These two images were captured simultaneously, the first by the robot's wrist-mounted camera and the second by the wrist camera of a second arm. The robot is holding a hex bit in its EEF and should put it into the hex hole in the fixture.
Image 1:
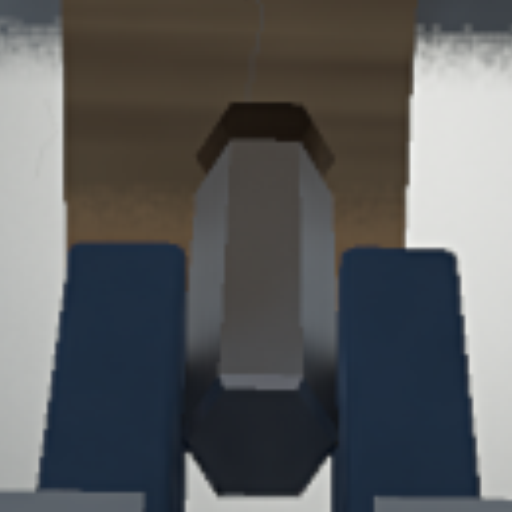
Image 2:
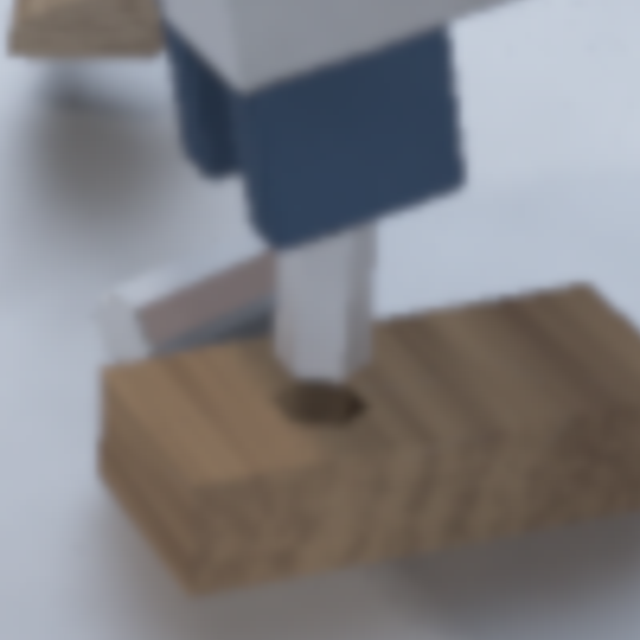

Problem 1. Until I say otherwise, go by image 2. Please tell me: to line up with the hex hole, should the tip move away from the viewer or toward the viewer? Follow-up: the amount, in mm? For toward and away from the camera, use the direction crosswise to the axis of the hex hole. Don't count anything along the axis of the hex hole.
0.0 mm
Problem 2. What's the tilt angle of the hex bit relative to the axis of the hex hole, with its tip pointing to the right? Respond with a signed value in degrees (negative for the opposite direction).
+0.1
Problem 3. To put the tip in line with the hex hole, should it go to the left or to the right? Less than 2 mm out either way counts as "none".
none
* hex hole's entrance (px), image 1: (265, 158)
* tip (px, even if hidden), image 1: (264, 190)
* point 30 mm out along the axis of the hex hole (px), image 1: (261, 390)
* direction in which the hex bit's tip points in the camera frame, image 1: [0.00, -0.34, 0.94]
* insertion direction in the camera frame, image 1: [0.00, -0.34, 0.94]
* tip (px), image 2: (321, 362)
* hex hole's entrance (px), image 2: (320, 403)
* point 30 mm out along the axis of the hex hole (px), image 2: (336, 133)
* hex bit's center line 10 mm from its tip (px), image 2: (326, 274)
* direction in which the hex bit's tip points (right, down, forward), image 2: [0.02, 0.87, 0.49]
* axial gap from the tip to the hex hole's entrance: 4.7 mm
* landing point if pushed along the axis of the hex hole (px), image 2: (319, 403)
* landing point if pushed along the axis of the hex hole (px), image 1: (264, 159)
